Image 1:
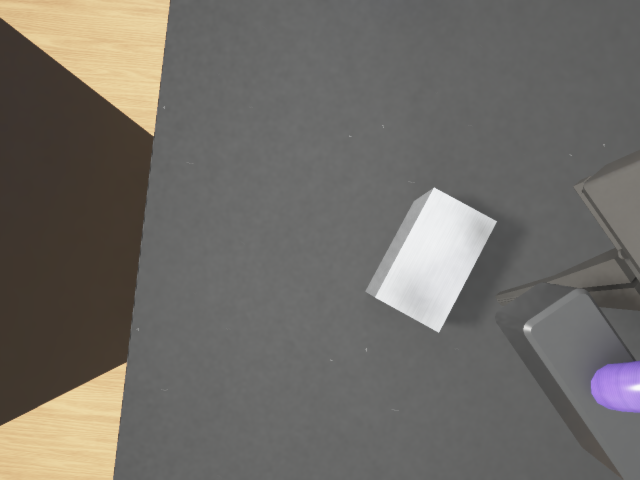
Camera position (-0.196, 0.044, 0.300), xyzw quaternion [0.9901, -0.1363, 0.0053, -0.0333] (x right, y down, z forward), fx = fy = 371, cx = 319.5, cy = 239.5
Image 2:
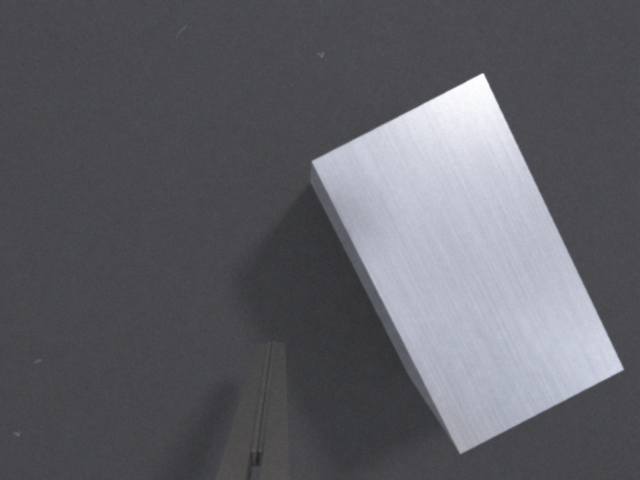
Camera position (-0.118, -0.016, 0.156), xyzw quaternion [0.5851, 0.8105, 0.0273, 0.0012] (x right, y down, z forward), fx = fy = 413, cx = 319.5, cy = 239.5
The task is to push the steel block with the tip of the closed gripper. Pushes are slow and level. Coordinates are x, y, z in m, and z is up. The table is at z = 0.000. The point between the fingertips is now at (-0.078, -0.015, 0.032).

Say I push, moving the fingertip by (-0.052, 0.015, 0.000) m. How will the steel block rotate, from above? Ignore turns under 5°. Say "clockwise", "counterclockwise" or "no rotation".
clockwise
